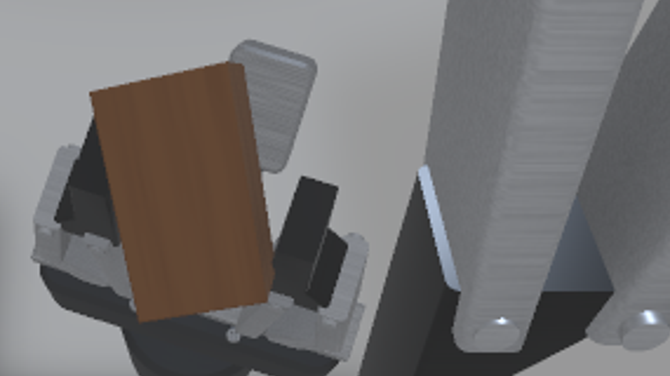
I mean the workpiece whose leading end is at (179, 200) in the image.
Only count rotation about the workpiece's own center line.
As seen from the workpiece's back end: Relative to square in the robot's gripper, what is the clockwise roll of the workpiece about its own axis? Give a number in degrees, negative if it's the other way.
27
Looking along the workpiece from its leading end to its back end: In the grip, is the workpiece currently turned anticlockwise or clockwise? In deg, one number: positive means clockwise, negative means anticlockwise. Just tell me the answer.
-27
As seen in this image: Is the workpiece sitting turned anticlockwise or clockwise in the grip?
Anticlockwise
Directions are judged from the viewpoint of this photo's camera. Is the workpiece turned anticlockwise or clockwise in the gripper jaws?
Anticlockwise
